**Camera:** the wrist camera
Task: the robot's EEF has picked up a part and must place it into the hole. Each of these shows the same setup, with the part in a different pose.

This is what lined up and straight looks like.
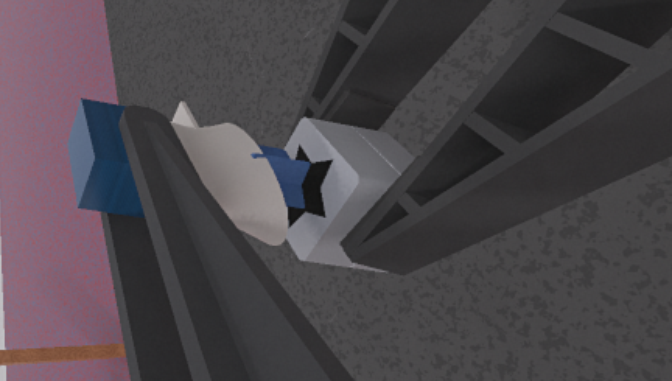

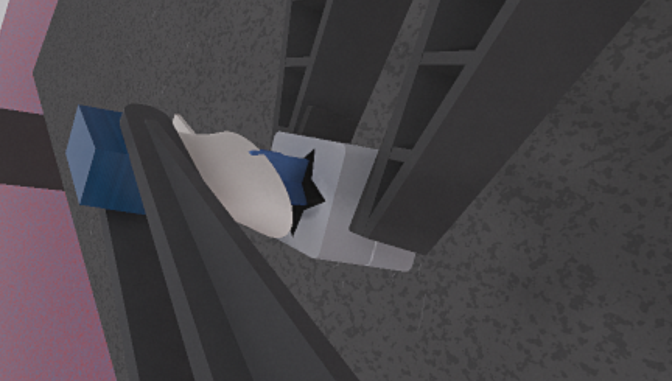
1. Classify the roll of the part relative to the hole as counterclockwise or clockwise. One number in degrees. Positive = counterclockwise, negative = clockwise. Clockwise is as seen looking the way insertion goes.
-17
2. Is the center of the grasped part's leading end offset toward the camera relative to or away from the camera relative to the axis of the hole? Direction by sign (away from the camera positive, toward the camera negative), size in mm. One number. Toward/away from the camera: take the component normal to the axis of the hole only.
2.4
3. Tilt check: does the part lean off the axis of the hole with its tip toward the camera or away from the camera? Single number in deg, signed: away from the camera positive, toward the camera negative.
0
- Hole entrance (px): (294, 190)

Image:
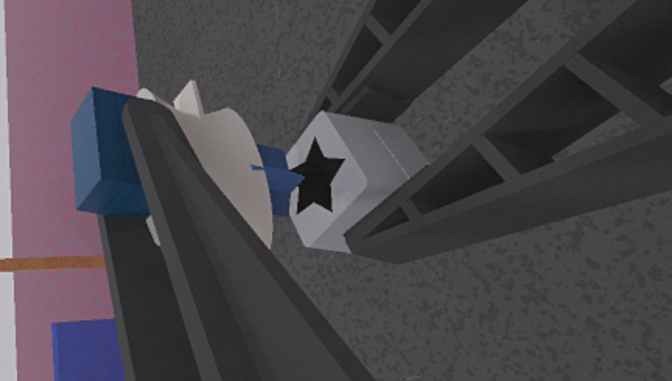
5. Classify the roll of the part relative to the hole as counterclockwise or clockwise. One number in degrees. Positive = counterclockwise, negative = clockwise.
-10
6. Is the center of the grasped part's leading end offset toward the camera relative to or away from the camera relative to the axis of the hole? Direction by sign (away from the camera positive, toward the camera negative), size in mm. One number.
-3.2
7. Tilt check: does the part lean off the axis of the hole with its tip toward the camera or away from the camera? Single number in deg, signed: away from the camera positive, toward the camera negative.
6
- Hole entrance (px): (314, 178)

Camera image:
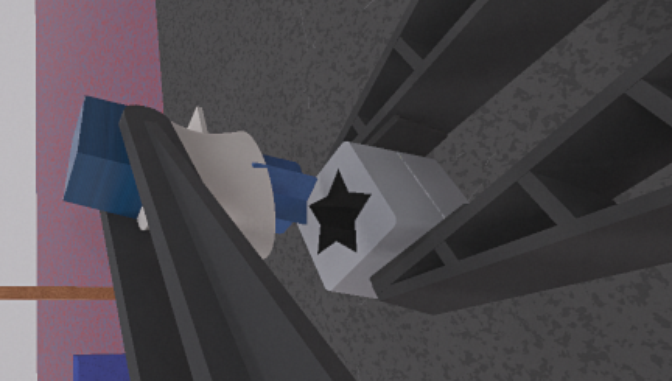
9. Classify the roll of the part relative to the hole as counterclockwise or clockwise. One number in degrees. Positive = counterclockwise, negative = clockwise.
6
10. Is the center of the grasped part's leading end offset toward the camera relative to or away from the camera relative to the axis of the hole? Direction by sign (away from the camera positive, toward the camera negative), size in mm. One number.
-1.9
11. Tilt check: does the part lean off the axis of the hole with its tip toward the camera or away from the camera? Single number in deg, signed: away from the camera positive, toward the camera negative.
-6
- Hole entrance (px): (337, 214)

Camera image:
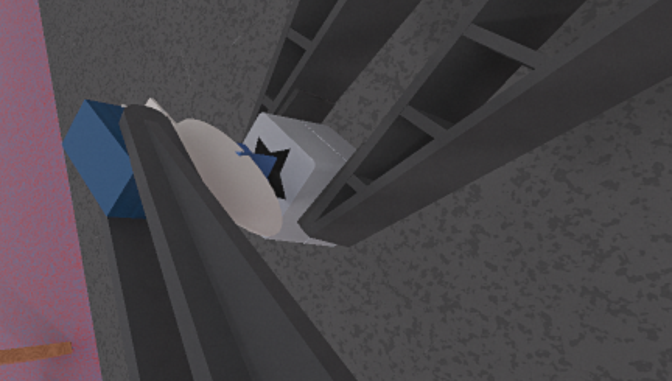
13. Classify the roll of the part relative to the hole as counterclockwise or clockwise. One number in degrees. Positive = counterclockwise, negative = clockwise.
-2
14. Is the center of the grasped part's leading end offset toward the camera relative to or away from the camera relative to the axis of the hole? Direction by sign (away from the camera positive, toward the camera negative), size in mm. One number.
-2.2
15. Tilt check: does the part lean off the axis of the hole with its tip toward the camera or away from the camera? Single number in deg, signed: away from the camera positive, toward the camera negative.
13
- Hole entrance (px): (263, 173)

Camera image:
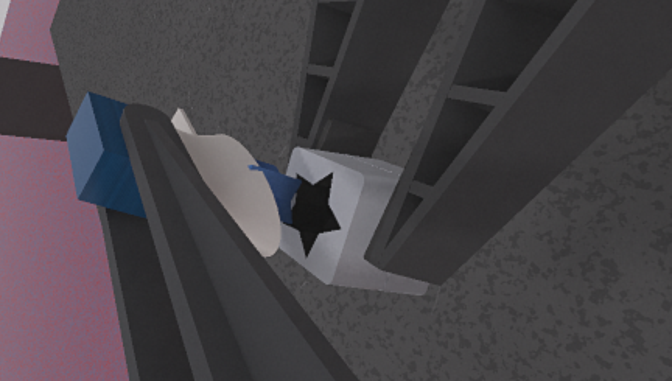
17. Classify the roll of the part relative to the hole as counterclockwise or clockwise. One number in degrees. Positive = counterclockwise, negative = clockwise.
-20
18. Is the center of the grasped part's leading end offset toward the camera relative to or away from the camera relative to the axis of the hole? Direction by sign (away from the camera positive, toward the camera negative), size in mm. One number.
7.3
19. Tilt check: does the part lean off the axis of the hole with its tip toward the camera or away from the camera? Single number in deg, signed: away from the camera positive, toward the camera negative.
7
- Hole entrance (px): (310, 210)

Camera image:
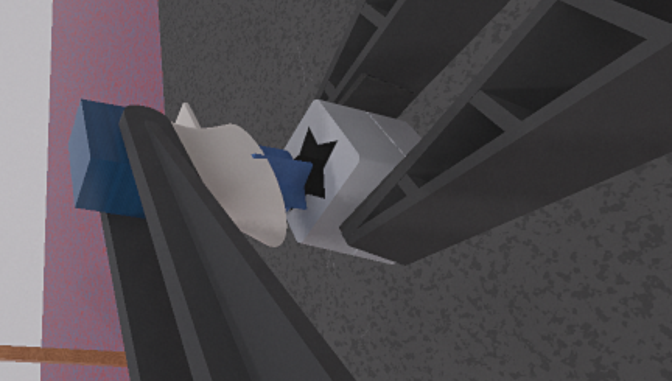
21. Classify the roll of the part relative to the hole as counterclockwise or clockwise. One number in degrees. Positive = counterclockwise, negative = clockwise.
1
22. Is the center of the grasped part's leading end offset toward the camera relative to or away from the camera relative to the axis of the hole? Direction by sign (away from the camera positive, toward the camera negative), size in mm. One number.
0.5
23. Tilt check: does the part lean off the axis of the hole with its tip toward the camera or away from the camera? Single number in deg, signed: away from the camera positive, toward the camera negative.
3
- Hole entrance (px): (307, 169)

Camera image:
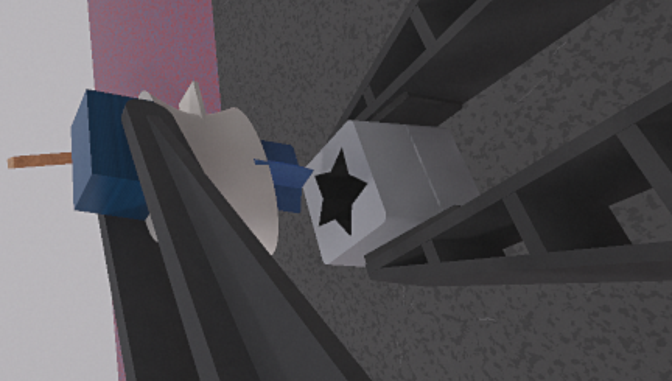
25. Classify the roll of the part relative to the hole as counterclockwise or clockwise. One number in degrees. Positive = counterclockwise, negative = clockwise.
7
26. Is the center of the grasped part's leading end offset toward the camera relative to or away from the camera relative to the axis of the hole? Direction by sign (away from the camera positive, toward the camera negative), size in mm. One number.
1.2
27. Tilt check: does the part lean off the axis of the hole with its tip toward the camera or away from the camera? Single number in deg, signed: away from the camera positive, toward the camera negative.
7
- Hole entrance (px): (337, 193)
